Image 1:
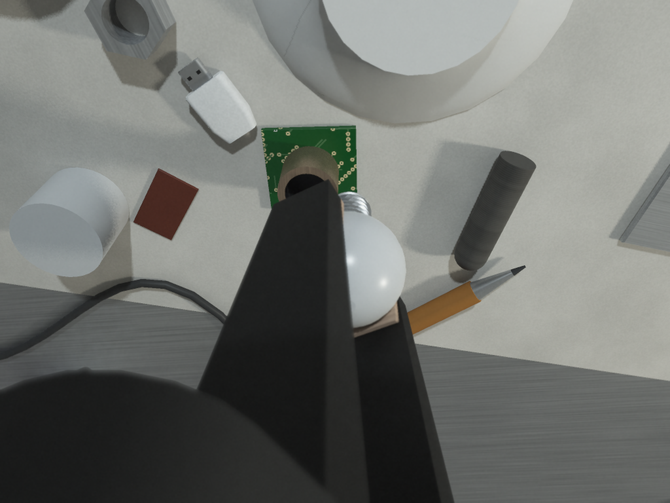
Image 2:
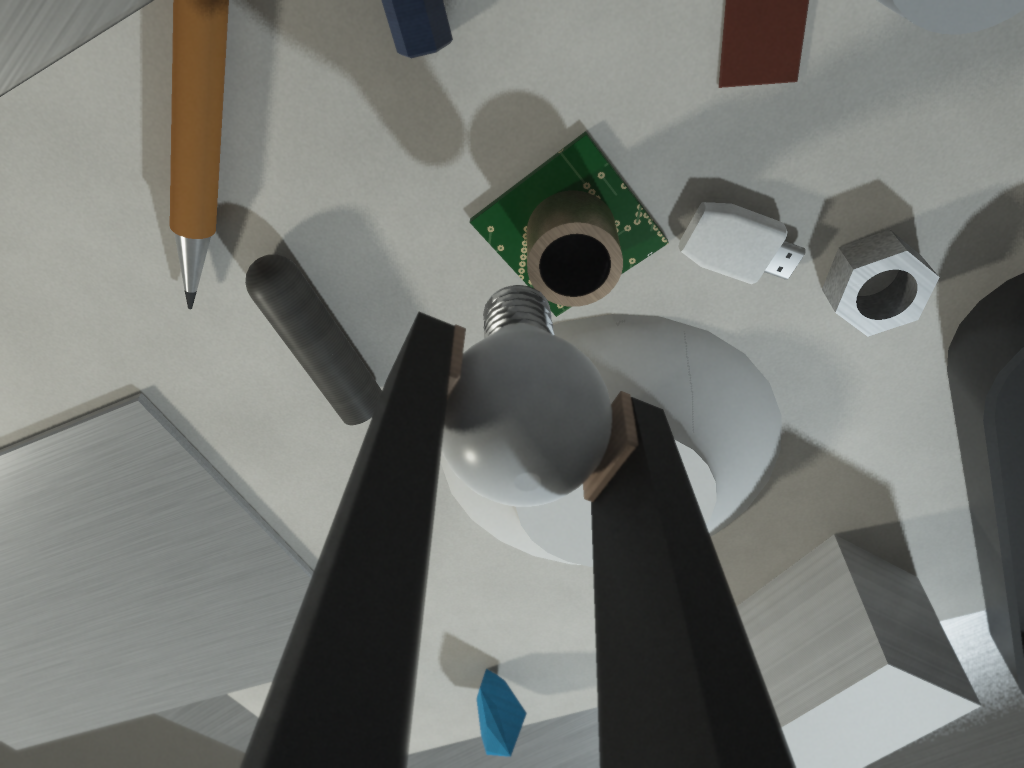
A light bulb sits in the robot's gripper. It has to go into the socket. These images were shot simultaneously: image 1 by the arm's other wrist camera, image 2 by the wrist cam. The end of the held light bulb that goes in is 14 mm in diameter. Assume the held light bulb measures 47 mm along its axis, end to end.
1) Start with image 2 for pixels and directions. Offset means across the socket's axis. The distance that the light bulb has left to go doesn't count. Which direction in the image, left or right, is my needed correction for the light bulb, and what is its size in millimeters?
Right, 12.3 mm
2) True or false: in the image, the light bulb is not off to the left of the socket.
False
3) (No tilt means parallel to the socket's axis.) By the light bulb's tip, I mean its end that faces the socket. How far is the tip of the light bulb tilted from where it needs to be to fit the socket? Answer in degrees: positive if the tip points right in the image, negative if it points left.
-2°
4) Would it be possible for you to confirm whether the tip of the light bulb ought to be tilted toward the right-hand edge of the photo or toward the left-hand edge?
It ought to be tilted toward the right-hand edge.
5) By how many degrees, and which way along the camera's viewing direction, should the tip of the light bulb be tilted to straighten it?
2° away from the camera
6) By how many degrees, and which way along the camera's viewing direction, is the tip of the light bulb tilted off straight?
2° toward the camera
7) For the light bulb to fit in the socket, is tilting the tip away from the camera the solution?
Yes
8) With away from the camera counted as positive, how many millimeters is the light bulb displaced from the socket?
5.9 mm
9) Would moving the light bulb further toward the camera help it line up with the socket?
Yes
